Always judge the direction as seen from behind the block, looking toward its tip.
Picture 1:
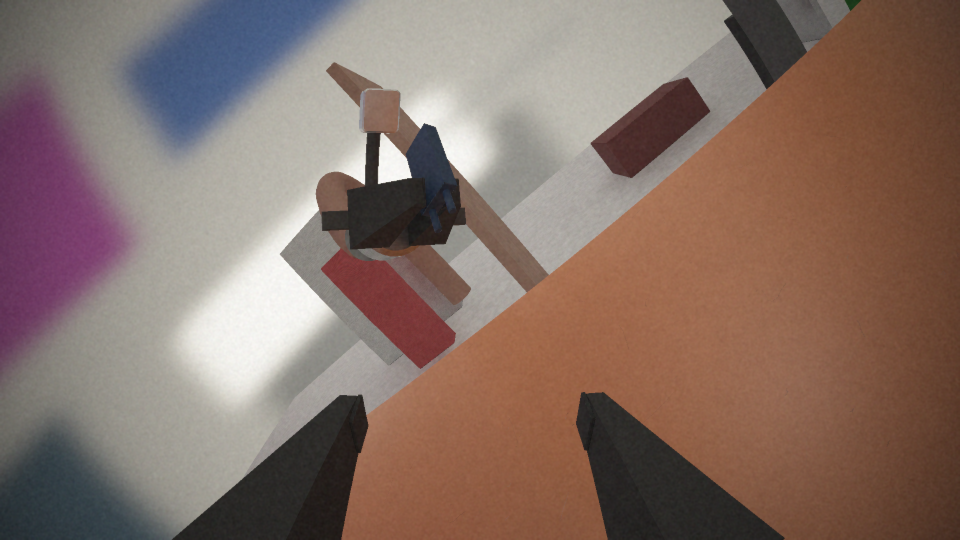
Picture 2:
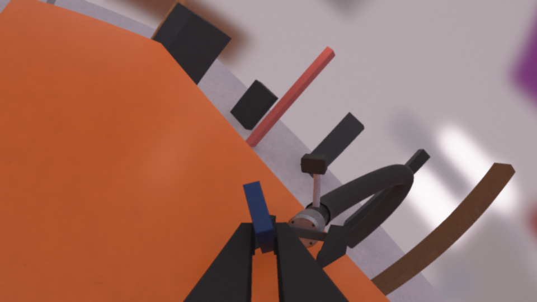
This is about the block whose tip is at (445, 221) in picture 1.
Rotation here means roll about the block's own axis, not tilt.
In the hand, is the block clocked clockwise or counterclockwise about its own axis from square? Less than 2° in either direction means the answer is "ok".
counterclockwise
